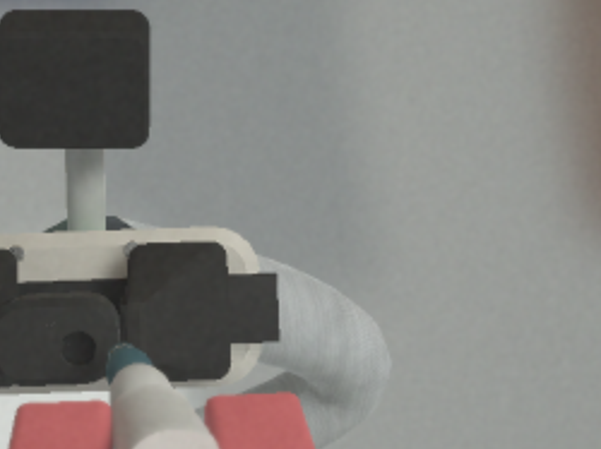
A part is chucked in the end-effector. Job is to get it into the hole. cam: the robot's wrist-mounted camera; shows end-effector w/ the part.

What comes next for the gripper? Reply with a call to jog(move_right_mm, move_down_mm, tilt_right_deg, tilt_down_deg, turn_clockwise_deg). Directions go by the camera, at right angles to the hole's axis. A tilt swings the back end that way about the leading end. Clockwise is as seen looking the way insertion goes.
jog(-9.8, -0.2, -7, -3, 0)

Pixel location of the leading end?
(122, 357)

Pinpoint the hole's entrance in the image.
(78, 348)

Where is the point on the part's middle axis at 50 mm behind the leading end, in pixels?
(158, 435)

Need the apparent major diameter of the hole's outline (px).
33 px

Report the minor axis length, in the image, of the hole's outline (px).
33 px

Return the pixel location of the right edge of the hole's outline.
(94, 348)

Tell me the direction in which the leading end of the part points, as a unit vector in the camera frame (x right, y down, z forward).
[-0.13, -0.02, 0.99]

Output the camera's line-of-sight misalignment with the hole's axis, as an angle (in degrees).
10°

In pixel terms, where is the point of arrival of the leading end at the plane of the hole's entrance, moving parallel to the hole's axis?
(123, 349)

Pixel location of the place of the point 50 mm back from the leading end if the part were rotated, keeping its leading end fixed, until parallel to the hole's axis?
(114, 418)
